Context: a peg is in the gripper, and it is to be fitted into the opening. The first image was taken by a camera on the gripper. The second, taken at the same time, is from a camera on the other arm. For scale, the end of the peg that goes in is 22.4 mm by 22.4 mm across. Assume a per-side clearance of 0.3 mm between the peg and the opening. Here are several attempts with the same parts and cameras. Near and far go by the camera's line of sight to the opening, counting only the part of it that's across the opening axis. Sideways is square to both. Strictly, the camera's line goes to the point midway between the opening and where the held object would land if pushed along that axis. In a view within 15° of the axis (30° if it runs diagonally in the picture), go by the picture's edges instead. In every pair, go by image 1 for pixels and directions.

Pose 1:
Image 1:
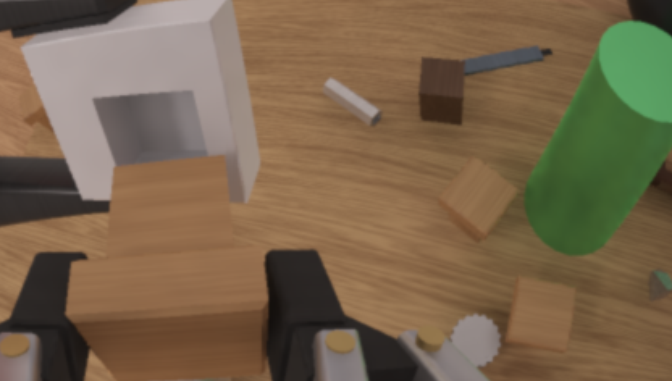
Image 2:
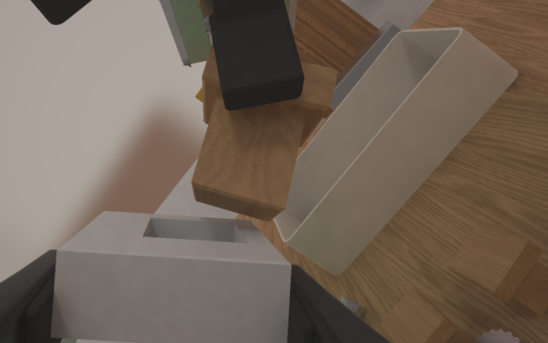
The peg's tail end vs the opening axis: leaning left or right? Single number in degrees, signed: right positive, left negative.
21
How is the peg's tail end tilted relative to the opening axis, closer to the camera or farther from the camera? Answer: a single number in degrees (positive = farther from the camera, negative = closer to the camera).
1
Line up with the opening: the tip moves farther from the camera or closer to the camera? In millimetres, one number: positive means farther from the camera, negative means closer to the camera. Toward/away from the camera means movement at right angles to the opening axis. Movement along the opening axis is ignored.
-5.1
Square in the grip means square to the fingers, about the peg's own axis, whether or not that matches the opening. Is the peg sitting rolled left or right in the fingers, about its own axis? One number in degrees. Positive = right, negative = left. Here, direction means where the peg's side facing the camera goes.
-8
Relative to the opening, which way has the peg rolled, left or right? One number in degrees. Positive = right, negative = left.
7
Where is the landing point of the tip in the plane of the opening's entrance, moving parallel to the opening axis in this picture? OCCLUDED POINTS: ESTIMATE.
(184, 178)

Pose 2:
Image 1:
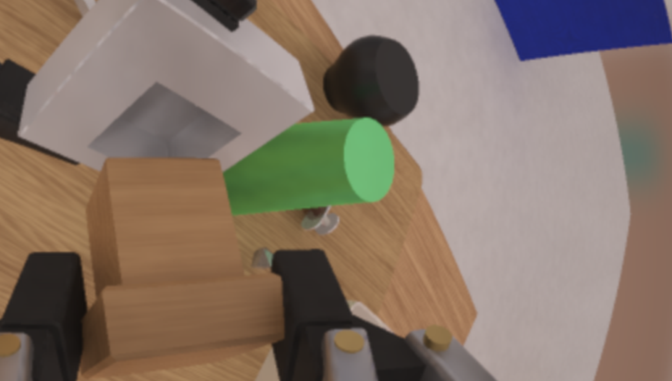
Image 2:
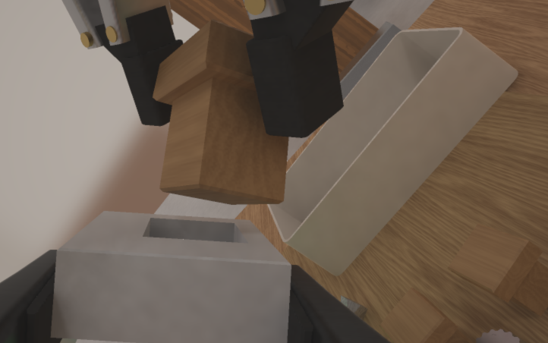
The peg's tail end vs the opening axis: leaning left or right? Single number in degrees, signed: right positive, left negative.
6
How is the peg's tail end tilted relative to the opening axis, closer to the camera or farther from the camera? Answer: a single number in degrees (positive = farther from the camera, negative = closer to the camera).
12
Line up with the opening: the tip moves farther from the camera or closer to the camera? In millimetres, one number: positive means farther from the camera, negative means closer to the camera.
-3.9
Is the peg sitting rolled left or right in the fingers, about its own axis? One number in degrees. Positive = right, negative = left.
19
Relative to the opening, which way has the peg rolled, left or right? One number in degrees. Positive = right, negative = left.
-24
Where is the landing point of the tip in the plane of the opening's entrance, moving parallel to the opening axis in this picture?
(147, 152)

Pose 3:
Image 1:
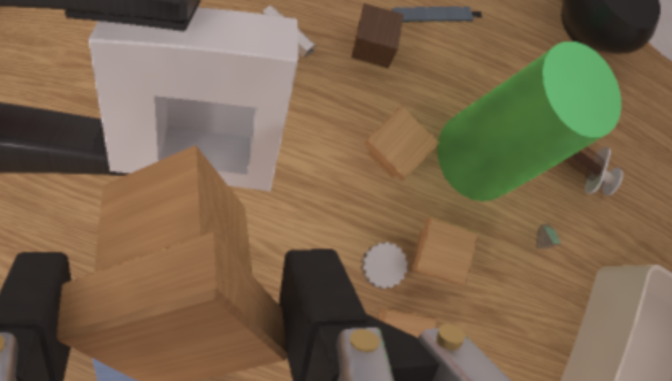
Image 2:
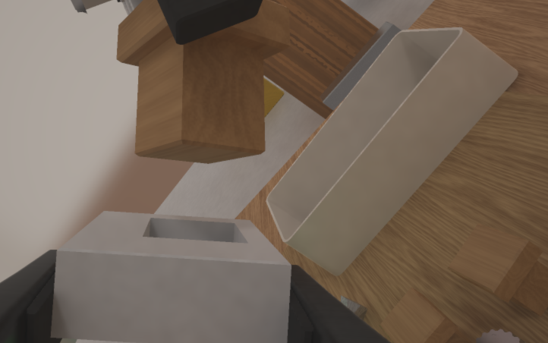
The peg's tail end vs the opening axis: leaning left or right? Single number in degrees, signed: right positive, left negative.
10
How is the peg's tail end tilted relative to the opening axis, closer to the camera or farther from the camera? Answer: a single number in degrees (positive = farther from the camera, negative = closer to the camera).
-4
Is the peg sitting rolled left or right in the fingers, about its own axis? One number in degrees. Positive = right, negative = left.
-31
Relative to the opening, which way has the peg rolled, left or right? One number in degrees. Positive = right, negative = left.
-31
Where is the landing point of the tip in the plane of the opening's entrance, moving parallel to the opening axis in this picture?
(188, 134)

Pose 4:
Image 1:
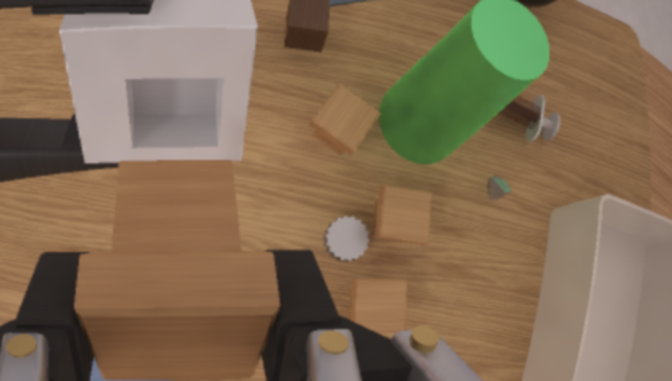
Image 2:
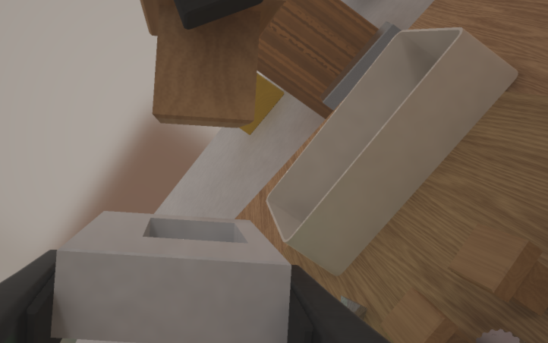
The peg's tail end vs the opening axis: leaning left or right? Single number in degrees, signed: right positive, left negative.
0
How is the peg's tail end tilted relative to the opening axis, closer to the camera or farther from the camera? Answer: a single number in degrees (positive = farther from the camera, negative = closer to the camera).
0
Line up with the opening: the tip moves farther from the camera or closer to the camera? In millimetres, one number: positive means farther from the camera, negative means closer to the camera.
0.0
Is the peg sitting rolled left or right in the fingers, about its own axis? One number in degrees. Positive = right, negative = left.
0
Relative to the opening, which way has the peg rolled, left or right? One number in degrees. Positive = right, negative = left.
0
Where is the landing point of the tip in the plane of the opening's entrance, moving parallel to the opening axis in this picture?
(174, 114)

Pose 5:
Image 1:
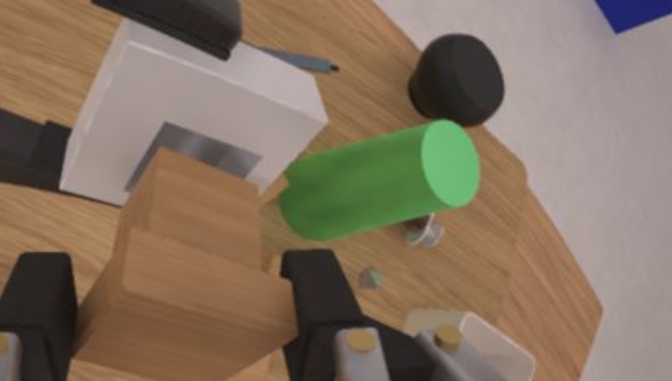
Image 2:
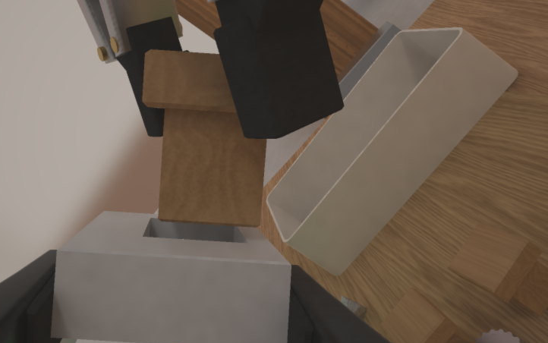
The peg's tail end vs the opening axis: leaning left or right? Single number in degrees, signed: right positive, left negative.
-4
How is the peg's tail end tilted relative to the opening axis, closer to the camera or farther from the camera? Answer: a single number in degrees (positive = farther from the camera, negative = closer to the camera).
-2
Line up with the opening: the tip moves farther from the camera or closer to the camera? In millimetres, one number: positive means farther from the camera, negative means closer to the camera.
-2.5
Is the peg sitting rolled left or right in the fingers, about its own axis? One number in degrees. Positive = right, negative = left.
26
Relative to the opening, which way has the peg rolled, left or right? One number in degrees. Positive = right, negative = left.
0
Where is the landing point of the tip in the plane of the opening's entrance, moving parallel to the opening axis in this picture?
(186, 181)
